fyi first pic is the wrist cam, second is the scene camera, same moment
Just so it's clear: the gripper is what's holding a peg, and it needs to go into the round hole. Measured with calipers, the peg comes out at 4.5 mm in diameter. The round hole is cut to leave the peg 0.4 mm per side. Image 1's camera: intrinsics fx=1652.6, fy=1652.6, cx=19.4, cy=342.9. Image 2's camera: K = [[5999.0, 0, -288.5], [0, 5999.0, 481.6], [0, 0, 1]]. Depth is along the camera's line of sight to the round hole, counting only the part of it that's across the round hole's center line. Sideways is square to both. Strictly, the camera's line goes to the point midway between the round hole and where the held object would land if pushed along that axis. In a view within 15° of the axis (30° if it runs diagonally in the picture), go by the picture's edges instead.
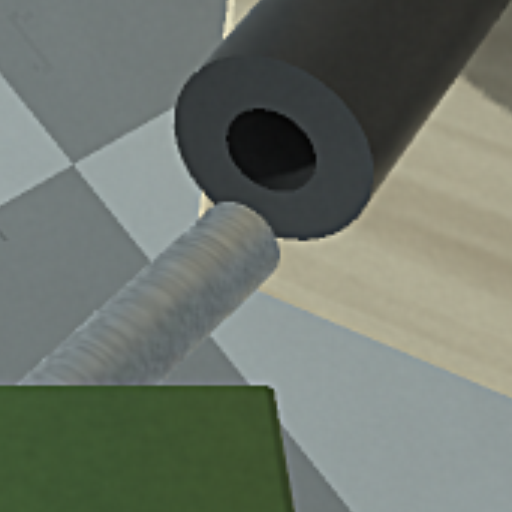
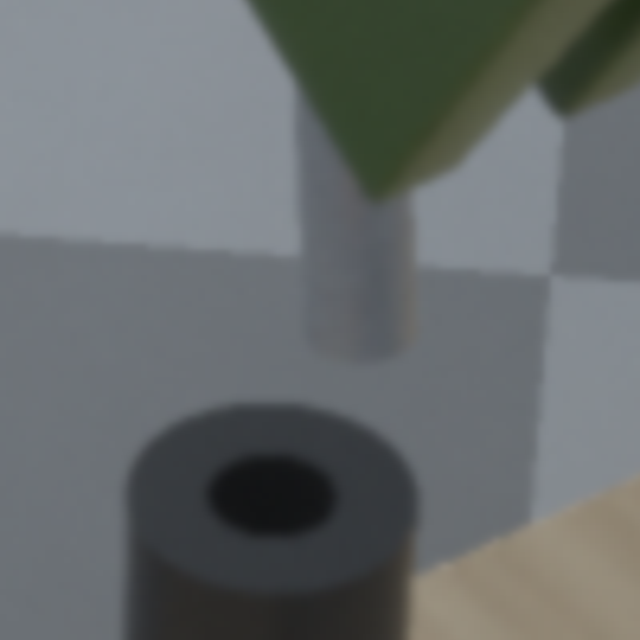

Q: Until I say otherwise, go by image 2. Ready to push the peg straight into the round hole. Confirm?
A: Not yet. Swing the peg's tail end 4.5 degrees right and 5.7 degrees towards the camera, pivoting on its tip. Shift the peg 3.2 mm left and 0.8 mm away from the camera. Then push it straight in.
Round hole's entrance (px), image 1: (270, 150)
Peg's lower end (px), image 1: (241, 240)
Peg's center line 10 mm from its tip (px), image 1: (122, 353)
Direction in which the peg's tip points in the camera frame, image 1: [0.63, -0.56, 0.55]
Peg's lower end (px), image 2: (360, 331)
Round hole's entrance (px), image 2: (272, 495)
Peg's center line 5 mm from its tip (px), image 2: (356, 224)
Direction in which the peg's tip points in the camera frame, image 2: [0.09, 0.82, 0.56]
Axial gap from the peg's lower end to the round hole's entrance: 9.4 mm
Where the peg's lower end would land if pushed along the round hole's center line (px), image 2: (350, 512)
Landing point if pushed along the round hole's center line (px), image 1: (319, 138)
